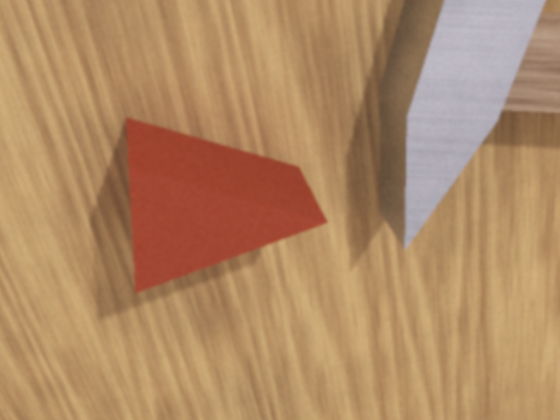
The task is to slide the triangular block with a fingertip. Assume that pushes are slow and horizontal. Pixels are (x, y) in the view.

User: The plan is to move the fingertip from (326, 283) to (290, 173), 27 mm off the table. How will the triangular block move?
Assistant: It slides, and turns counterclockwise by about 35° (seen from above).
